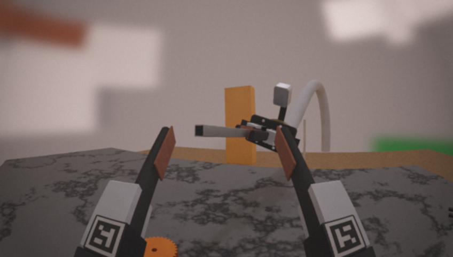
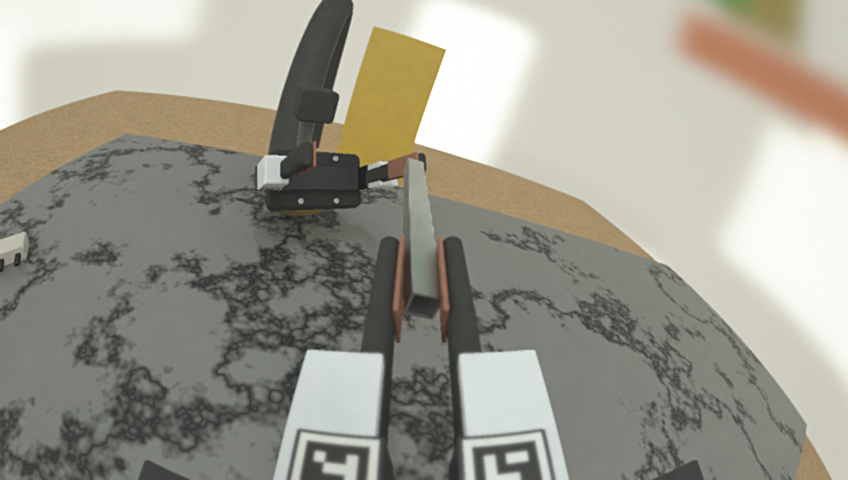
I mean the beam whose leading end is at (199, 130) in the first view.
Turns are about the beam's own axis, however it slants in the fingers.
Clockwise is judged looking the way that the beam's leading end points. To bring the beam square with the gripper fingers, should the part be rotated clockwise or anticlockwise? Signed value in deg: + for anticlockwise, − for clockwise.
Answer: 19
